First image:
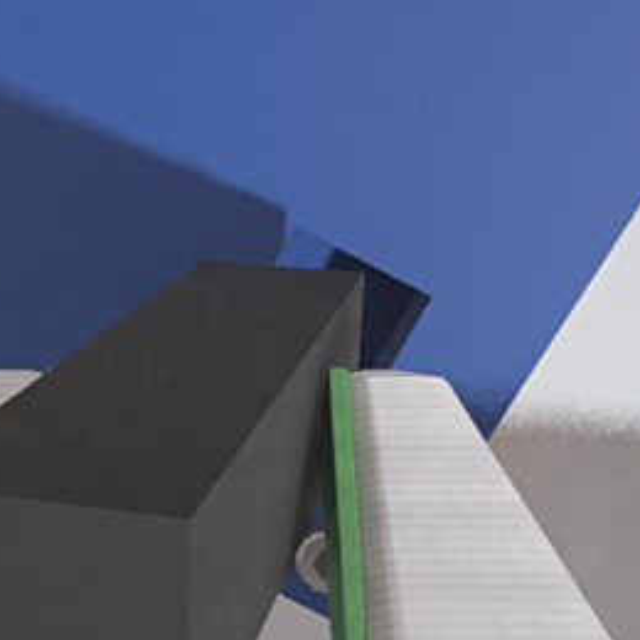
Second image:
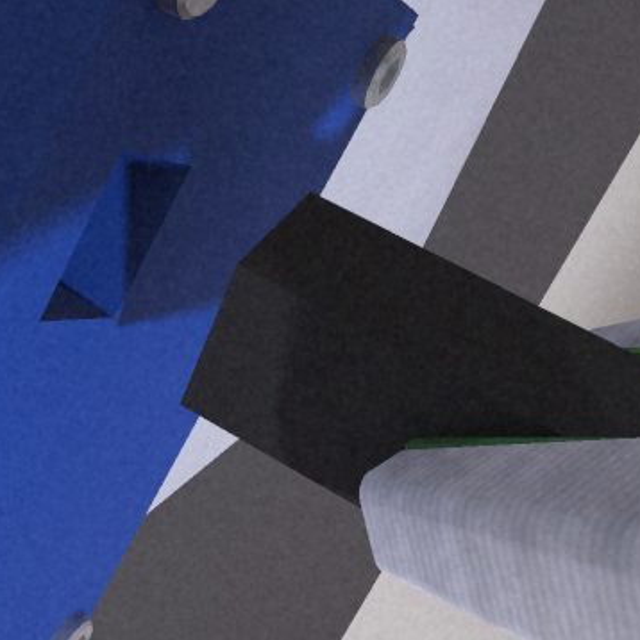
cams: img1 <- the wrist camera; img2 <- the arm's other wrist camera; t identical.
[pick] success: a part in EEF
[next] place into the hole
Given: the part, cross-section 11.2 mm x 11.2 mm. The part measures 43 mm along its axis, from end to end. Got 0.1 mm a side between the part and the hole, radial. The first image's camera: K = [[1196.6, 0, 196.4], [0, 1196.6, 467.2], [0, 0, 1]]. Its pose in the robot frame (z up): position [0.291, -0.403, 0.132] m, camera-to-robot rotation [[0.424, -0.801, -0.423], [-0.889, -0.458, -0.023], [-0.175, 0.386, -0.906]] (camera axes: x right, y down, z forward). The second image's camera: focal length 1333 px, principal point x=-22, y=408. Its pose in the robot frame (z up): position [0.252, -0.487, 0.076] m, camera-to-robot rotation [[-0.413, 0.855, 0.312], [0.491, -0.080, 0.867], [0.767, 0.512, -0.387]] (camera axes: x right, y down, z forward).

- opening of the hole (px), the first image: x=327, y=327
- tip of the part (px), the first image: x=278, y=346
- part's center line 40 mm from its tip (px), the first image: x=69, y=605
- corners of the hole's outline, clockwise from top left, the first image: x=294, y=224, x=432, y=296, x=357, y=423, x=226, y=356
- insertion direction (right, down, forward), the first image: [0.18, -0.39, 0.91]
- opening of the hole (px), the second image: x=118, y=240
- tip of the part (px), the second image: x=245, y=297
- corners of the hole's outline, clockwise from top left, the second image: x=122, y=150, x=191, y=166, x=114, y=317, x=38, y=321
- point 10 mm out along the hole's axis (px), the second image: x=251, y=317
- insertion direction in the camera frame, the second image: [-0.77, -0.51, 0.39]
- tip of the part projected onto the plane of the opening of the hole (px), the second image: x=138, y=236
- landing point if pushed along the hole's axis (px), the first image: x=291, y=314
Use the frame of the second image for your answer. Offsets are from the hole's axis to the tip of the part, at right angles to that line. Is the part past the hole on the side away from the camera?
Yes
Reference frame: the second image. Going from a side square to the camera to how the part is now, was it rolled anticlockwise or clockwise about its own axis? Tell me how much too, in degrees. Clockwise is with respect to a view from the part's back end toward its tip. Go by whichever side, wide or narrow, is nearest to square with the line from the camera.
anticlockwise, 34°
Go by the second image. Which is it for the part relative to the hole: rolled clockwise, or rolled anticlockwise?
anticlockwise
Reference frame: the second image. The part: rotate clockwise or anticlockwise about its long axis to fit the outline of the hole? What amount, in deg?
clockwise, 25°
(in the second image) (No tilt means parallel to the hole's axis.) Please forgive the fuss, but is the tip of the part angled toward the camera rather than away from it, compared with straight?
Yes
